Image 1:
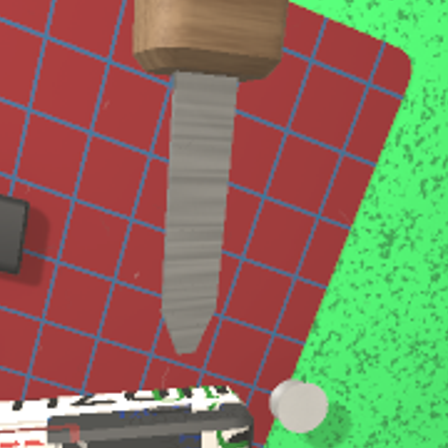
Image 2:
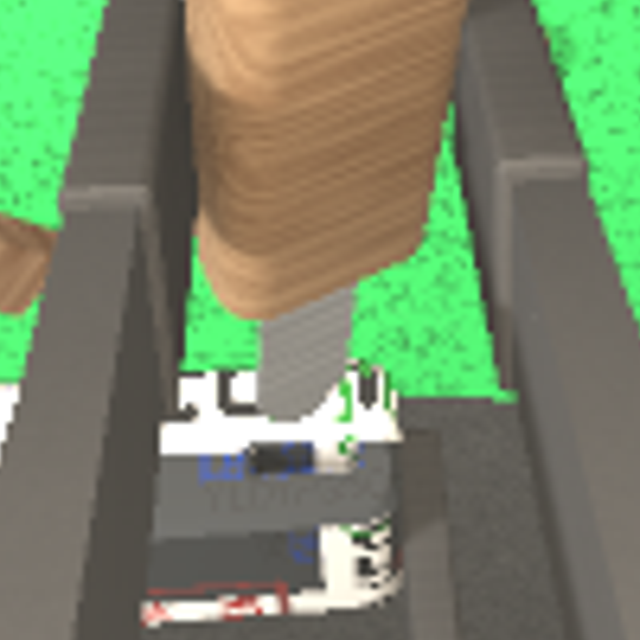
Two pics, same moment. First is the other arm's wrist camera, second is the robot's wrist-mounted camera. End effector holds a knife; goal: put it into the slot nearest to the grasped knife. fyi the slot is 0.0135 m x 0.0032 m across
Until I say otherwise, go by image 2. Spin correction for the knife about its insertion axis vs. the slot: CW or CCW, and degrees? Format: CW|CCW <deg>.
CW 24
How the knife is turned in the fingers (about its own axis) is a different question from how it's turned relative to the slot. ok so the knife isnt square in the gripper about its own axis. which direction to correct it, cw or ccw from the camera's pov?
cw
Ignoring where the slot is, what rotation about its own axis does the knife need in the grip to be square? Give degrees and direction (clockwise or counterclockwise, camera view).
24° clockwise
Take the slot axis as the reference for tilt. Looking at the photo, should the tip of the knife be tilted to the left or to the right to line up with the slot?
To the right.
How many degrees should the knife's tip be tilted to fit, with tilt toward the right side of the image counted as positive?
5°
